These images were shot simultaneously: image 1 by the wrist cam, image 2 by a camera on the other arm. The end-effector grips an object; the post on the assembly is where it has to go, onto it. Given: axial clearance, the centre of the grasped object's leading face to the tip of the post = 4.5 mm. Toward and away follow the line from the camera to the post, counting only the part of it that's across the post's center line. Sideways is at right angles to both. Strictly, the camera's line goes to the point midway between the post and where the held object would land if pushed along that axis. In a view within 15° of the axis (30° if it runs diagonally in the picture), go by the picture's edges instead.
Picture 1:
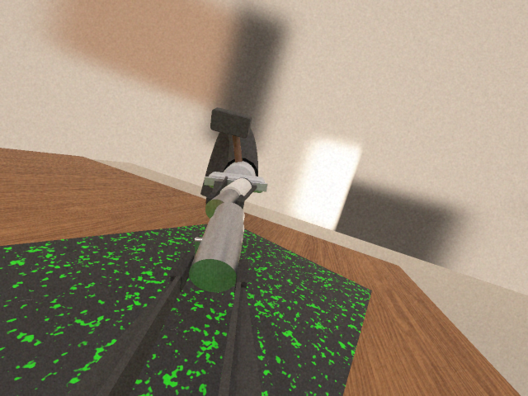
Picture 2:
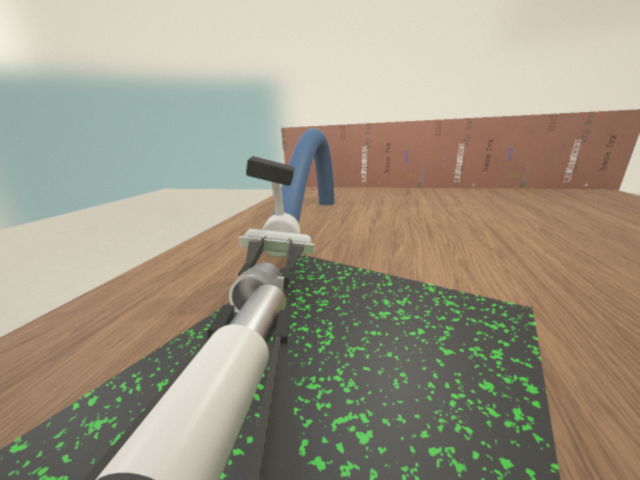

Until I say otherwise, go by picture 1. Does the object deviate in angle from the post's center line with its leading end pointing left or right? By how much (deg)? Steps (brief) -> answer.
Leading end at x=229, y=215
50 mm back along its center line: x=220, y=248
If it were straight, that would be at x=213, y=233
The difference has a component of 5.7 px right
At about 1.18 px/mm, that's 5.7 / 1.18 = 4.8 mm
Its rear end leans asin(4.8 / 50) = 6° that way, so its leading end points left
=> 6° left
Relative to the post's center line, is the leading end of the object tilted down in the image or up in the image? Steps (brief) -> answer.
Leading end at x=229, y=215
50 mm back along its center line: x=220, y=248
If it were straight, that would be at x=213, y=233
The difference has a component of 15.4 px down in the image
At about 1.13 px/mm, that's 15.4 / 1.13 = 13.6 mm
Its rear end leans asin(13.6 / 50) = 16° that way, so its leading end points up in the image
=> up
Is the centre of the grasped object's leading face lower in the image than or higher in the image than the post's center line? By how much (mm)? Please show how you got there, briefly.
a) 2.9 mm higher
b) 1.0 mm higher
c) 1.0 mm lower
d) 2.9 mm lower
Leading end at x=229, y=215, post at x=216, y=210
Gap along the axis ≈ 4.5 mm
Pushed straight on, it lands at x=230, y=213
Its miss has a component of 2.6 px down in the image
Scale that way ≈ 0.91 px/mm
Offset = 2.6 / 0.91 = 2.9 mm
=> d
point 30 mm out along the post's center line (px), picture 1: x=206, y=219
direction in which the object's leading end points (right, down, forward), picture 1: [0.02, -0.49, 0.87]
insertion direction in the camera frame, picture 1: [0.12, -0.23, 0.97]
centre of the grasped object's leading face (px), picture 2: x=250, y=295
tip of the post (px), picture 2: x=269, y=300
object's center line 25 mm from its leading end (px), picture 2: x=255, y=289
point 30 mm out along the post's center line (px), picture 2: x=279, y=283
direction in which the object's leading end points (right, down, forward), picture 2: [0.07, 0.01, -1.00]
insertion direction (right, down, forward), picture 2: [-0.10, 0.25, -0.96]
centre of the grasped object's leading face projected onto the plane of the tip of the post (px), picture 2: x=247, y=298
